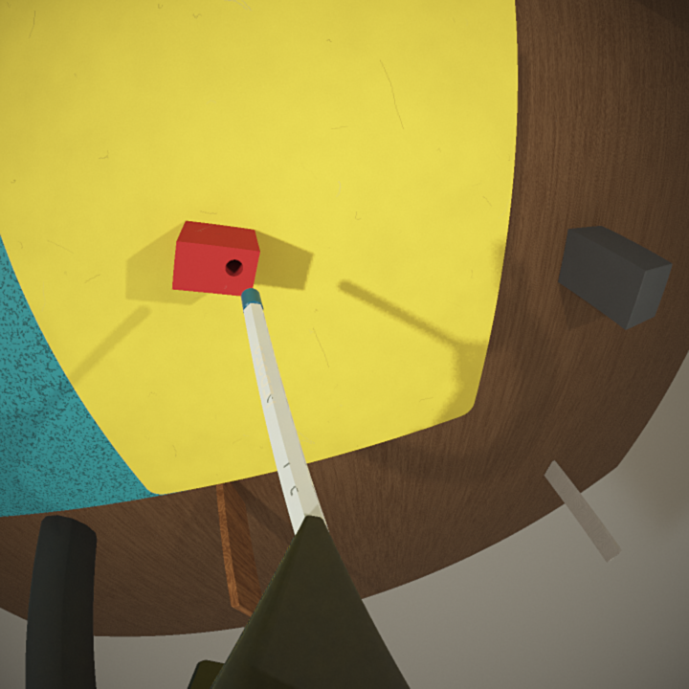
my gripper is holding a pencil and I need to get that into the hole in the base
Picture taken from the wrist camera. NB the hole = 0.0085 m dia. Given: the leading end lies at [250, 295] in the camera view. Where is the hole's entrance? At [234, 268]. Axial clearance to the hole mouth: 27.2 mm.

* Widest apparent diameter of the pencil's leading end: 14 px
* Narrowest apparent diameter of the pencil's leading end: 12 px
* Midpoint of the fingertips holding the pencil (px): [308, 525]
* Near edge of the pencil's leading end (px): [249, 289]
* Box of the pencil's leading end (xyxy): [243, 288, 257, 301]
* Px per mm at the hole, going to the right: 2.1
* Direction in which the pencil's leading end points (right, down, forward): [-0.32, -0.63, 0.71]
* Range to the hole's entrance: 16.9 cm
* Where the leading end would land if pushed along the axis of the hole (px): [246, 269]
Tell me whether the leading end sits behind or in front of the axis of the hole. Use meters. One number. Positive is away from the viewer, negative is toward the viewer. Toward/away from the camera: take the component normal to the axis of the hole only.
0.002
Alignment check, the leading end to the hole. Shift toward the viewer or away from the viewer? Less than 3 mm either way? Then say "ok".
ok
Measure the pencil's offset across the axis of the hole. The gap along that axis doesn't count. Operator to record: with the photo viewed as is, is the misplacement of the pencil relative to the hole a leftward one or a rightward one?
Rightward
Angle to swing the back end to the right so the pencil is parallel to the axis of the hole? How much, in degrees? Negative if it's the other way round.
-1.9
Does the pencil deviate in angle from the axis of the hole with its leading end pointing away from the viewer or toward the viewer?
Toward
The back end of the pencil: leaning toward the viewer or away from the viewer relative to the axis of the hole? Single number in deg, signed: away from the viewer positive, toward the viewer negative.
5.6
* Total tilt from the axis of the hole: 5.9°
